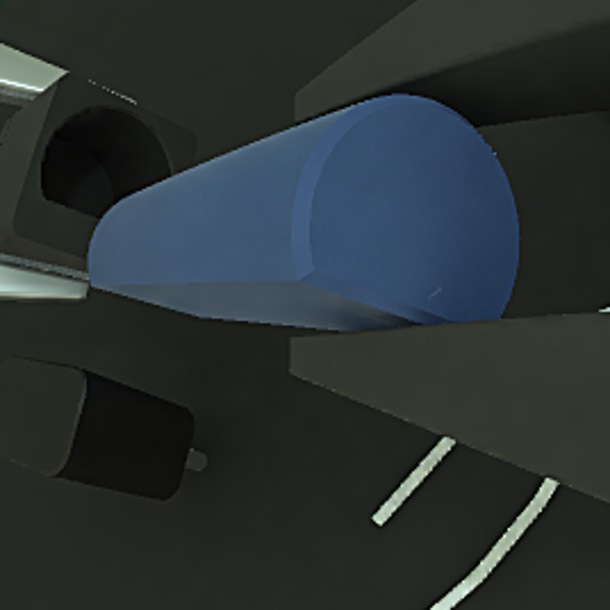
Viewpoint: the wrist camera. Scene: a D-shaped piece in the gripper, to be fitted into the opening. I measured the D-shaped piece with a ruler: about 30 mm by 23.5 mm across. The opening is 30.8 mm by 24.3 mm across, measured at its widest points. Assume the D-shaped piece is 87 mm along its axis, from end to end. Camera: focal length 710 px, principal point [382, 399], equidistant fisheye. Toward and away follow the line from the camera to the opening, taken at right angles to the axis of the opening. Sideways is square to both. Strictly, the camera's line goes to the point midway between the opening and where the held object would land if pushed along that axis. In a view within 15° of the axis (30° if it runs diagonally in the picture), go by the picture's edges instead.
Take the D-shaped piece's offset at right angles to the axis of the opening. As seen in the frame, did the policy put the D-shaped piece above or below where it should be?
Below

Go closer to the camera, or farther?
Closer.

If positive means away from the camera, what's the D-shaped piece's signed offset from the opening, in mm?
+2.8 mm

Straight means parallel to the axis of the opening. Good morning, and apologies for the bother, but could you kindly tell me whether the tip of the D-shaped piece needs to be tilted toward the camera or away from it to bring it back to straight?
Toward

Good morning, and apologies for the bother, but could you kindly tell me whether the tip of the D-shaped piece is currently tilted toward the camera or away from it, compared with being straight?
Away

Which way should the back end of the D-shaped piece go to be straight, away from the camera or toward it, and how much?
Away from the camera, 13 degrees.
